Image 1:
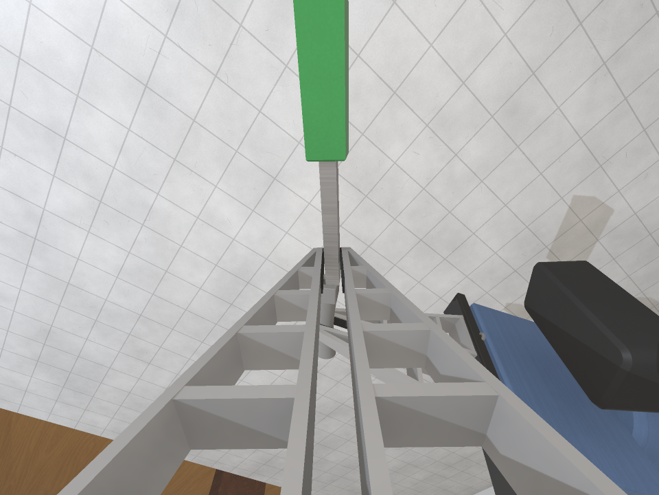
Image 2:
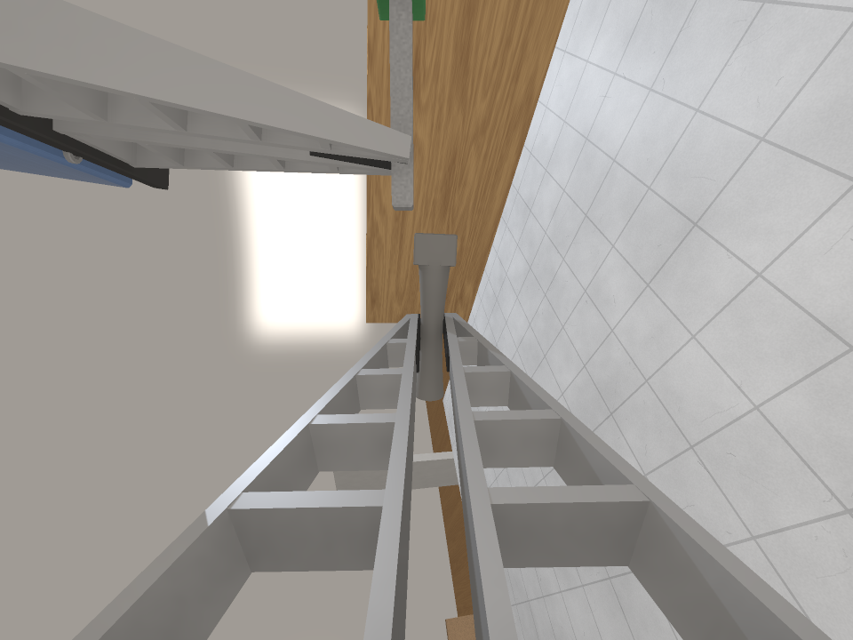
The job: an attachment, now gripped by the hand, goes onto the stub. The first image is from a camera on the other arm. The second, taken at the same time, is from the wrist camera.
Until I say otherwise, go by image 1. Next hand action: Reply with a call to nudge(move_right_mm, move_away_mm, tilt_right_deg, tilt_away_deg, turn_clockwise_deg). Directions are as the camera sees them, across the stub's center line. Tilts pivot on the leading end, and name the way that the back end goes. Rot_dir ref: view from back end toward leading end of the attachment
nudge(3.6, -10.4, 3, 2, 1)
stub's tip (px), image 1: (333, 281)
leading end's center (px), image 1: (325, 280)
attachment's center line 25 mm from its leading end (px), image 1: (325, 318)
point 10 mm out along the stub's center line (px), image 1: (333, 298)
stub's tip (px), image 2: (403, 208)
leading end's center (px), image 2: (435, 235)
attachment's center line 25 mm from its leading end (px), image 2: (432, 316)
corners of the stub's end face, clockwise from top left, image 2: (393, 206), (411, 206), (411, 210), (395, 210)
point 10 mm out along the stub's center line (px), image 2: (403, 244)
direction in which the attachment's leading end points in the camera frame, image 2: [0.04, -0.99, -0.15]
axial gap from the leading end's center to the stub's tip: 7 mm
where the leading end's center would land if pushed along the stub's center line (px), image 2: (435, 212)
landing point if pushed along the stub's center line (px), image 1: (325, 269)
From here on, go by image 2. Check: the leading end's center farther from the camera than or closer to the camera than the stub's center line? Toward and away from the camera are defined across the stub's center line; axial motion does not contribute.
farther
